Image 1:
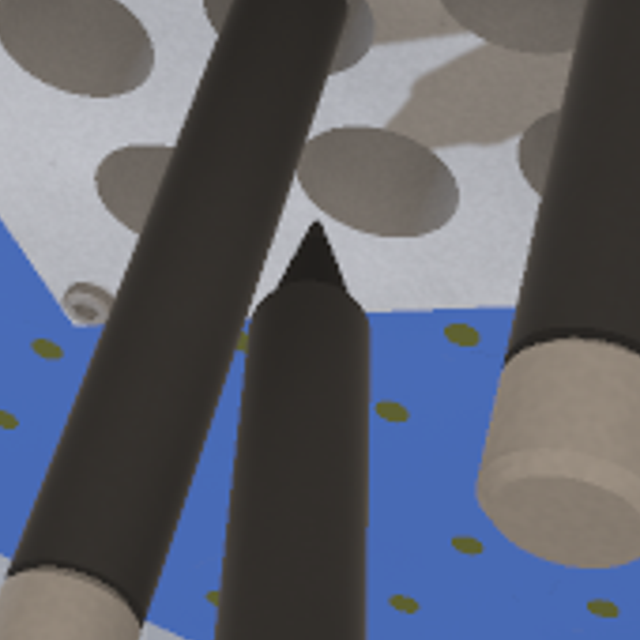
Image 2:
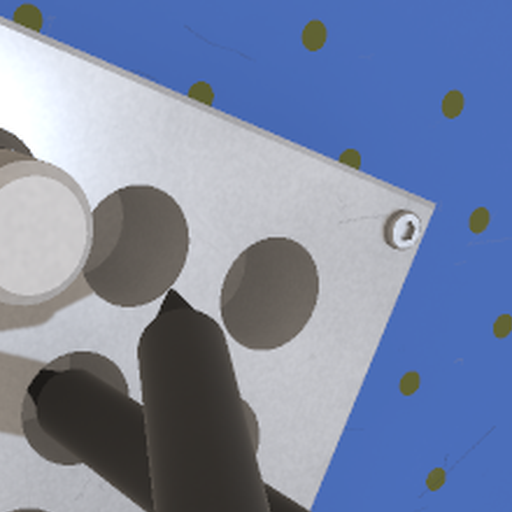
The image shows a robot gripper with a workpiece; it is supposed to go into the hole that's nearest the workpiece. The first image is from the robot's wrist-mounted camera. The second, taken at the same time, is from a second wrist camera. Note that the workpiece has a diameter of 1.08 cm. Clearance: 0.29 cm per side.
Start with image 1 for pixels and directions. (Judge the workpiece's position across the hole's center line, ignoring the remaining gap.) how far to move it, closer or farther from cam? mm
farther, 1.7 mm

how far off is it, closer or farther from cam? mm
closer, 1.7 mm

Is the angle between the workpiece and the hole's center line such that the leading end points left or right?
Left

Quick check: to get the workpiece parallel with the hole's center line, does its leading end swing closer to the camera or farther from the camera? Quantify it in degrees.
Closer, 24 degrees

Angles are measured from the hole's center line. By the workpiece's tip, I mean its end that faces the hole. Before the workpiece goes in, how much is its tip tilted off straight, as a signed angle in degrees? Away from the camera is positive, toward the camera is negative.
+24°
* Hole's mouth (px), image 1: (377, 183)
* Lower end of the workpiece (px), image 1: (316, 225)
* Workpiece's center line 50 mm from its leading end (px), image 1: (295, 557)
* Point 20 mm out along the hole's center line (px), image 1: (329, 344)
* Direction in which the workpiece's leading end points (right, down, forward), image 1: [0.04, -0.35, 0.94]
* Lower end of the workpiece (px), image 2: (171, 292)
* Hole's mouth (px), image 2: (135, 246)
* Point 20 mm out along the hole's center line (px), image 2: (207, 276)
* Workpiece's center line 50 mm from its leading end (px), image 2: (204, 473)
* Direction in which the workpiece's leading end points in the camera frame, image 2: [0.00, -0.51, 0.86]
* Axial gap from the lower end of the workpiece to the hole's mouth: 8.5 mm
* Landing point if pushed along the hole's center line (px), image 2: (142, 279)
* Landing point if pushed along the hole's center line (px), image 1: (337, 159)
